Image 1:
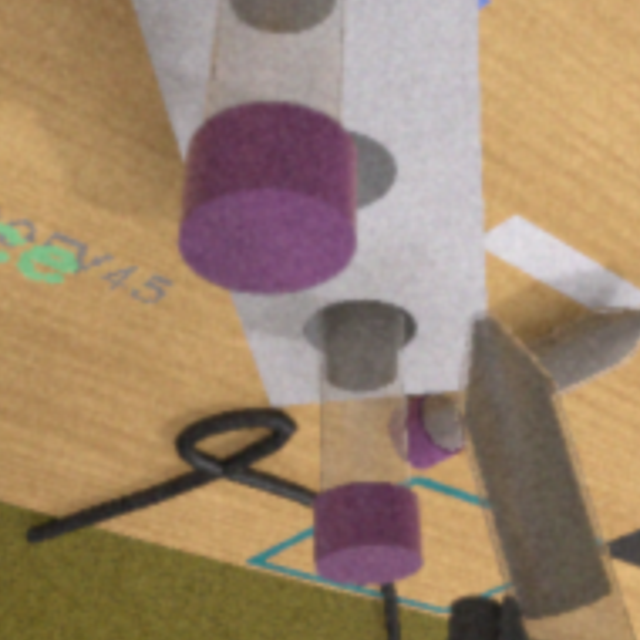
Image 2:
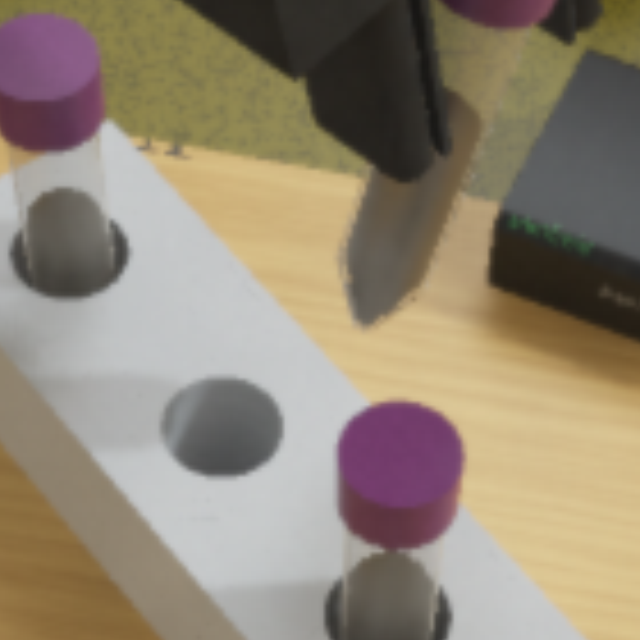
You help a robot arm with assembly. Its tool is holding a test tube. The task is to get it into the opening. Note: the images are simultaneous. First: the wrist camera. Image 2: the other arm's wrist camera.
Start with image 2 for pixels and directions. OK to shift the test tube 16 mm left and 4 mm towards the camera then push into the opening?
No. Swing the test tube's back end 12° left, pivoting on its tip. Then make that move, and slide it straight in.
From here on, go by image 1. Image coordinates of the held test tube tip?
(481, 315)
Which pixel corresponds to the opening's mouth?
(328, 173)
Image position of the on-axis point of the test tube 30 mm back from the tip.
(562, 590)
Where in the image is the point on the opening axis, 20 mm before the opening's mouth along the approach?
(327, 336)
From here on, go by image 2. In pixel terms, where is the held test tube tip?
(363, 323)
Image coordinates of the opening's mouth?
(222, 426)
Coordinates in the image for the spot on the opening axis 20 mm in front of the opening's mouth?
(216, 317)
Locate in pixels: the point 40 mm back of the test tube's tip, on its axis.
(462, 51)
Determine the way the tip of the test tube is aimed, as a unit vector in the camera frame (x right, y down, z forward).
[-0.26, 0.45, 0.86]
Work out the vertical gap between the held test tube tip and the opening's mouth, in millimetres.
15 mm
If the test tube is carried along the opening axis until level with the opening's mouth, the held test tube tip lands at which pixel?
(359, 403)
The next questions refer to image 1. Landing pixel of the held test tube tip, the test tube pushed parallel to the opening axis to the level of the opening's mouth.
(474, 200)
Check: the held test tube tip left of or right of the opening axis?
Right
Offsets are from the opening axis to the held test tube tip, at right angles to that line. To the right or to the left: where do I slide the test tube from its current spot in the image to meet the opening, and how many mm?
To the left, 16 mm
